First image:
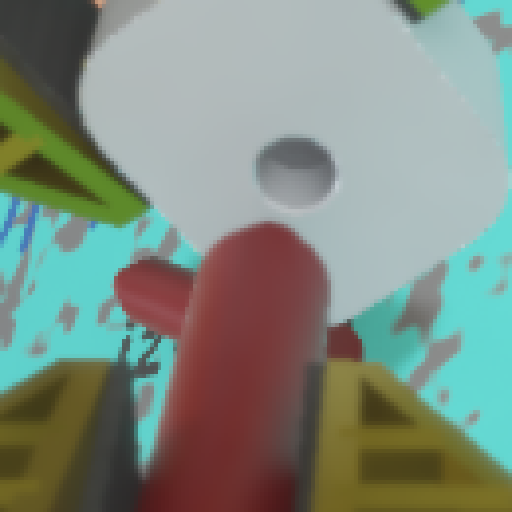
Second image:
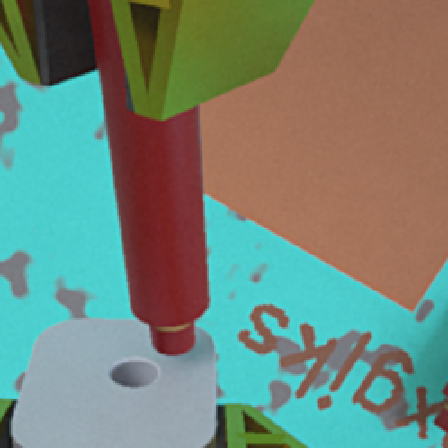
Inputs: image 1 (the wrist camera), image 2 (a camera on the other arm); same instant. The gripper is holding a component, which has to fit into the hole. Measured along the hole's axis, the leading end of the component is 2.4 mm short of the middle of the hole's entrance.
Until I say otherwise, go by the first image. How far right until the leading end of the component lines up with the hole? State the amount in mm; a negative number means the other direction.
1.3
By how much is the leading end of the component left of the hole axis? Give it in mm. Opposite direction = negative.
1.3
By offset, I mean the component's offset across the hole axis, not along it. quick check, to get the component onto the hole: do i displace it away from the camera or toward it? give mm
toward the camera, 5.2 mm
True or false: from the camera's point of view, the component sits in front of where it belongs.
False
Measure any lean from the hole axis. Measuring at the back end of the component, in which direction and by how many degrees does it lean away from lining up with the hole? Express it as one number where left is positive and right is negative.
+2°
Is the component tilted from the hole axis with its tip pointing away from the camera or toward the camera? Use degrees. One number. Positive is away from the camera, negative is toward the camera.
8
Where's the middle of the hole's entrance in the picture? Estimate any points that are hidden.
(296, 175)
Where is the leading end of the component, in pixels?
(269, 254)
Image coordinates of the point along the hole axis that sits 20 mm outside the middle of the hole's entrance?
(281, 333)
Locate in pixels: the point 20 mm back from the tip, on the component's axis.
(245, 384)
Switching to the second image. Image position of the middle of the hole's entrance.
(134, 372)
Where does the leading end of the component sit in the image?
(173, 342)
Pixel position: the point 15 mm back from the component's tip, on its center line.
(163, 234)
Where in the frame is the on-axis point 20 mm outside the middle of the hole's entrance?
(129, 214)
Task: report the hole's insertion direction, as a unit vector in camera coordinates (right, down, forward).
[-0.01, 0.80, 0.60]
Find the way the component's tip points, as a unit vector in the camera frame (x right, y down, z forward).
[0.07, 0.72, 0.69]
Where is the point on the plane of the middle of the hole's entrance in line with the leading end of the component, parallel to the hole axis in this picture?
(173, 359)
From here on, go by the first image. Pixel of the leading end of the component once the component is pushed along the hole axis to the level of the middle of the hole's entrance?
(271, 237)
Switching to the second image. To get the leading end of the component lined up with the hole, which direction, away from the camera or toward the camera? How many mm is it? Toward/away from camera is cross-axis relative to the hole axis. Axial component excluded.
toward, 2.6 mm
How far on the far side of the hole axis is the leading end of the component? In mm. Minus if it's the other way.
2.6
